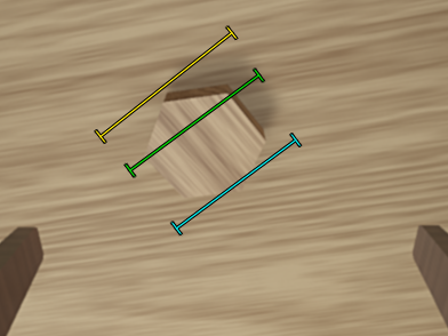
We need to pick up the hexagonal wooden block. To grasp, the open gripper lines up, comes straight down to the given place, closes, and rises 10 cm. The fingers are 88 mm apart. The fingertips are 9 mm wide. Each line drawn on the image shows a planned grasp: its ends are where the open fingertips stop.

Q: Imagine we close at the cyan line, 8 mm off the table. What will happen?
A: A finger catches its edge, and pushes it aside.
